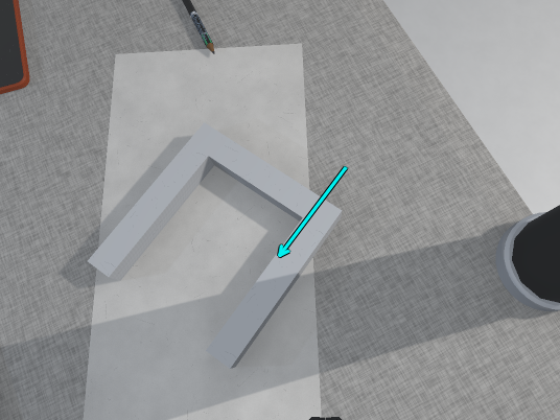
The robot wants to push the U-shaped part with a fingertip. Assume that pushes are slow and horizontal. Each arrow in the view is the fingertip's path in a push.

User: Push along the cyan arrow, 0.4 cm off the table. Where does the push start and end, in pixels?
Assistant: From [345, 168] to [279, 255]

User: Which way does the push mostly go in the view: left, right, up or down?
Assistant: down

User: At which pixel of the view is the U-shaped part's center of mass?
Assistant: [230, 223]

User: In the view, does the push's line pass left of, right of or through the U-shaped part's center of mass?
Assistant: Right of it

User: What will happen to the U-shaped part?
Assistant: It slides, and turns clockwise by about 25° (seen from above).
